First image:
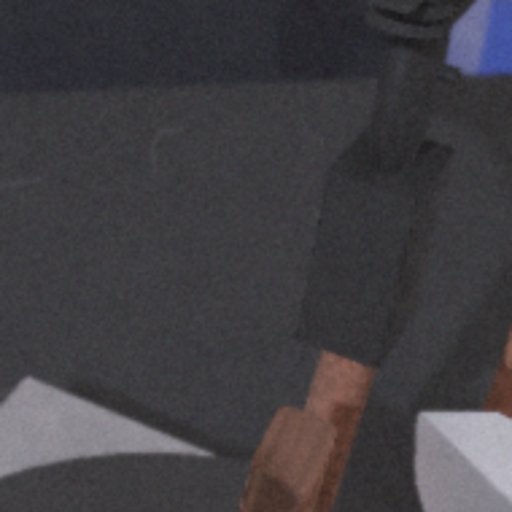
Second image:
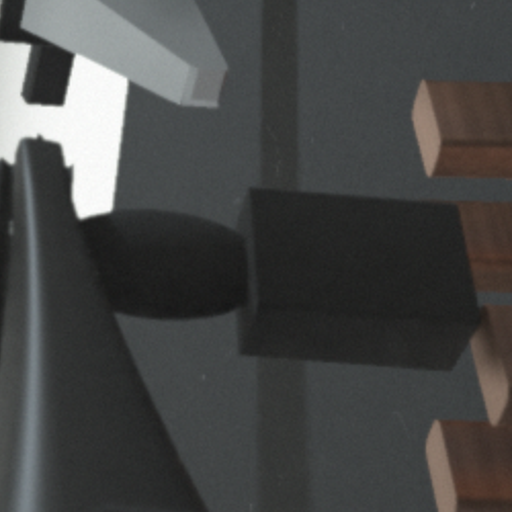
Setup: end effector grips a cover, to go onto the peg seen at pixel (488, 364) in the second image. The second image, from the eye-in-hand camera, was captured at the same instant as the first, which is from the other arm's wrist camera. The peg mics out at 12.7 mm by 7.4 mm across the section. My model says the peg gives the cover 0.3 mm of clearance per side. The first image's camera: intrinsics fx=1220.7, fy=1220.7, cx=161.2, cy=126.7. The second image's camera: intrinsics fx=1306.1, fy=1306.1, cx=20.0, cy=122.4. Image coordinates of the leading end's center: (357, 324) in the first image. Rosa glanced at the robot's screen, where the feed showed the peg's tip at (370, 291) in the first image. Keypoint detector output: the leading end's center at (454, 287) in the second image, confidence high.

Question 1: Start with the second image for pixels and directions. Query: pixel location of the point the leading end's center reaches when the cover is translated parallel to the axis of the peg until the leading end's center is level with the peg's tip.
(466, 287)
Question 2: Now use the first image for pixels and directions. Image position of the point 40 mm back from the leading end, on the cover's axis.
(418, 44)
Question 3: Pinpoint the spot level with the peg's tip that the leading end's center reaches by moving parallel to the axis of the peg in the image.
(355, 332)
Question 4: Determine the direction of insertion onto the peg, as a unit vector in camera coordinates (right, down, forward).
[-0.17, 0.88, 0.45]
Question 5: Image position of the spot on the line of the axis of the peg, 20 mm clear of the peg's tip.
(408, 168)
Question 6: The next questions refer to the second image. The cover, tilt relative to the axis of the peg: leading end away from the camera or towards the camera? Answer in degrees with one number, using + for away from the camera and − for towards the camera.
2
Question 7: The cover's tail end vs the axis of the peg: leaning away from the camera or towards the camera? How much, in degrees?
Towards, 2 deg
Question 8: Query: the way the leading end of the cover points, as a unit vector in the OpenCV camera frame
[1.00, 0.08, 0.01]
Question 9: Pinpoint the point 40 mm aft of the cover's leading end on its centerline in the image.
(113, 259)
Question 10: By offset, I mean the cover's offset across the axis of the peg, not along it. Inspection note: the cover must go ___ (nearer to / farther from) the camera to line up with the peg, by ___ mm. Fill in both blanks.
Nearer to, 7.1 mm
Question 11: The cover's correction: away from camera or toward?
Toward the camera.
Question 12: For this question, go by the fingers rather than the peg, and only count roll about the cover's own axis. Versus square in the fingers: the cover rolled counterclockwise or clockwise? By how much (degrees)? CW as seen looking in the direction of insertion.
Clockwise, 6 deg
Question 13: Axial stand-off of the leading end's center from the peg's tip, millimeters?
1.4 mm
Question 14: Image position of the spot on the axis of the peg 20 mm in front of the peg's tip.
(306, 358)
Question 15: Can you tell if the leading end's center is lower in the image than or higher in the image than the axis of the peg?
Higher
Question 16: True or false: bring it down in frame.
True
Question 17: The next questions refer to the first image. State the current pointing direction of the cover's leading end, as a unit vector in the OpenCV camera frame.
[-0.11, 0.89, 0.44]
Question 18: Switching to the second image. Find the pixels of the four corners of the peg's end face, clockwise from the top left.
(484, 297), (510, 394), (492, 432), (468, 337)
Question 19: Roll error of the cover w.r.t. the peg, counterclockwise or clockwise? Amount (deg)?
Clockwise, 5 deg
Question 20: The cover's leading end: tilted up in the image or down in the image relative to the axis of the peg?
Down
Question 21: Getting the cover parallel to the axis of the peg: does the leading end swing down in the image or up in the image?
Up
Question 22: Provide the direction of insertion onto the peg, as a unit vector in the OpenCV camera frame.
[1.00, 0.02, -0.02]
